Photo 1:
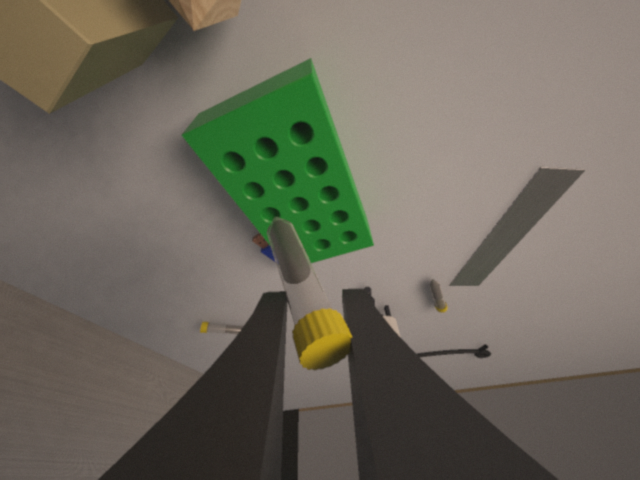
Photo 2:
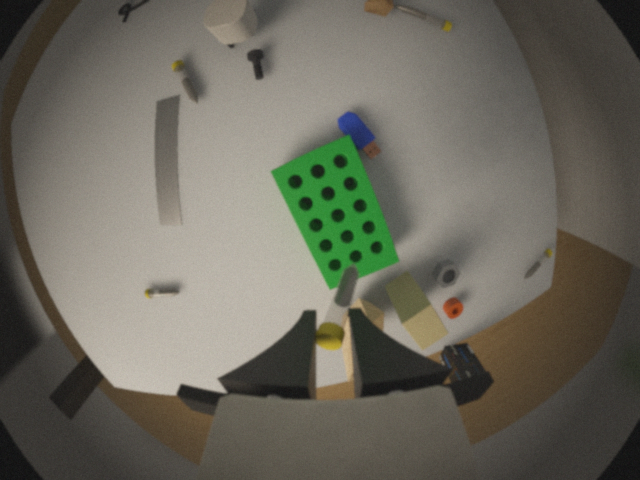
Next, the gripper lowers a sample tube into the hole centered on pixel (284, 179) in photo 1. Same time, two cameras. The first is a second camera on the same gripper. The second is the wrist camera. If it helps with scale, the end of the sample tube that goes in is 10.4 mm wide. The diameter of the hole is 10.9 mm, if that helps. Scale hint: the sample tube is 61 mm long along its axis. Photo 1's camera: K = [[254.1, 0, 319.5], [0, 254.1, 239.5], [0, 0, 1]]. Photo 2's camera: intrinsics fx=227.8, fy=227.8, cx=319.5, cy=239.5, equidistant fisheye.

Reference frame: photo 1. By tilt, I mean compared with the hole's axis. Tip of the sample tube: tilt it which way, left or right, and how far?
14.0° to the right
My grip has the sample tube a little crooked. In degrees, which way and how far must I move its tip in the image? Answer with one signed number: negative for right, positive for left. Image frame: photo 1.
-14.0°
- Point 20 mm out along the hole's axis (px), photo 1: (281, 202)
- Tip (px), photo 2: (353, 265)
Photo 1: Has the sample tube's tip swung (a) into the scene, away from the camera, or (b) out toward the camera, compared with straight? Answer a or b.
a
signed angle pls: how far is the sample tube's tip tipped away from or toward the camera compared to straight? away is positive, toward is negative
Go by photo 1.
+13.9°
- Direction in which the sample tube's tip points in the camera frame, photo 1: [-0.32, -0.54, 0.78]
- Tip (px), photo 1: (276, 219)
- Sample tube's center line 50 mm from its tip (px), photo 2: (334, 323)
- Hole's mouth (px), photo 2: (347, 236)
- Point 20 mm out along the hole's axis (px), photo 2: (350, 244)
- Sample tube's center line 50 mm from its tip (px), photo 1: (312, 313)
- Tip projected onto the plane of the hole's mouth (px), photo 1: (282, 168)
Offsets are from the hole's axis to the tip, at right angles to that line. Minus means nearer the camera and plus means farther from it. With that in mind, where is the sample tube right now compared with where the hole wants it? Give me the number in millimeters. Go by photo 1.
-6 mm
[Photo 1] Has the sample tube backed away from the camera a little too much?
No
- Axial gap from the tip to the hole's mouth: 40 mm
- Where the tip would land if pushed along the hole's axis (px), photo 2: (347, 244)
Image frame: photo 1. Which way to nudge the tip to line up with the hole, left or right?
Right
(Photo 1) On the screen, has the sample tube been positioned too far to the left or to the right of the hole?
It has been positioned too far to the left.
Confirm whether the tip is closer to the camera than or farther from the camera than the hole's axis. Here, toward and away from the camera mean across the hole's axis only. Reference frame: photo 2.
Farther
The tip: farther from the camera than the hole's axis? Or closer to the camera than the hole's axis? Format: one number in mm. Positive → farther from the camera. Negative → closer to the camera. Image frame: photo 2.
6
